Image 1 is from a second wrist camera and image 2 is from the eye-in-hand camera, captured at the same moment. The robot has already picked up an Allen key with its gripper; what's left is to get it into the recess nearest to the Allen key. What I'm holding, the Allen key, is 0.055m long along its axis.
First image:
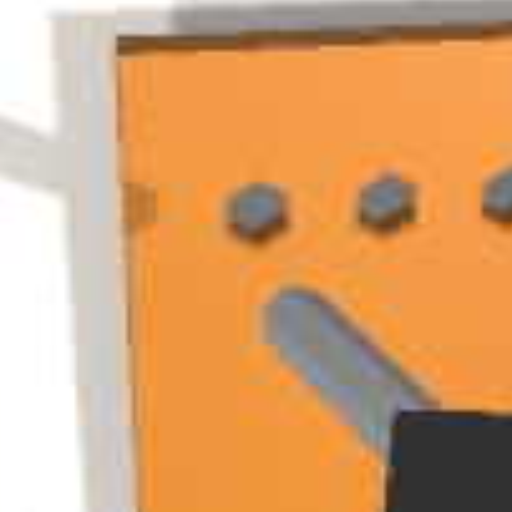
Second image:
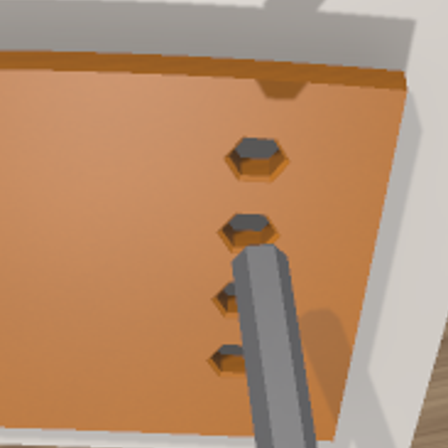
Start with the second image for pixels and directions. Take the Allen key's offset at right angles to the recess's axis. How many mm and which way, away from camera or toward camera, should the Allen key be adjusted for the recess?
0.9 mm away from the camera.
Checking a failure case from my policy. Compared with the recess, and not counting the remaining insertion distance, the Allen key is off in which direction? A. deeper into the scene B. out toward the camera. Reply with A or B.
B
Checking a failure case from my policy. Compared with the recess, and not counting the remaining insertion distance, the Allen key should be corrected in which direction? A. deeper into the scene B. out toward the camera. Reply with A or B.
A
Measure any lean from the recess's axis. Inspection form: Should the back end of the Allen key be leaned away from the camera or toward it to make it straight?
The back end should be leaned 11.1° toward the camera.
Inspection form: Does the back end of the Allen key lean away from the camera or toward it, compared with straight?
The back end leans 11.1° away from the camera.
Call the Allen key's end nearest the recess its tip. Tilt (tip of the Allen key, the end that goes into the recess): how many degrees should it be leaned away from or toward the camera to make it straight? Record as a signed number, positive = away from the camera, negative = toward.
11.1°
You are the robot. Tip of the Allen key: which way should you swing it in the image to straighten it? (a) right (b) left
a
